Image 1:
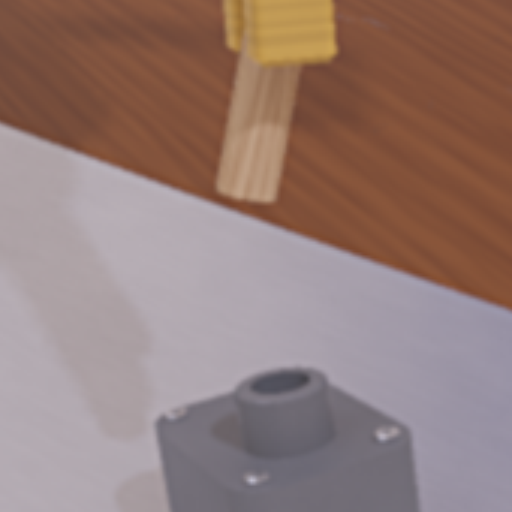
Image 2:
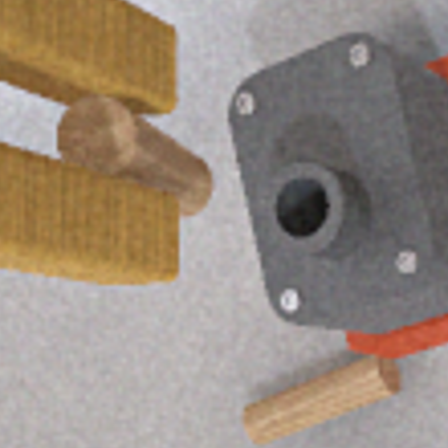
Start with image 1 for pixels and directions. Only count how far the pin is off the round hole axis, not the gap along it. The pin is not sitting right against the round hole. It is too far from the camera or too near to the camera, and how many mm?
Too near to the camera, by 1.6 mm.

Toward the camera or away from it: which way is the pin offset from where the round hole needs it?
Toward

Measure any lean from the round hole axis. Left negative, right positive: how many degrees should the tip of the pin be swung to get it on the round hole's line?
20°
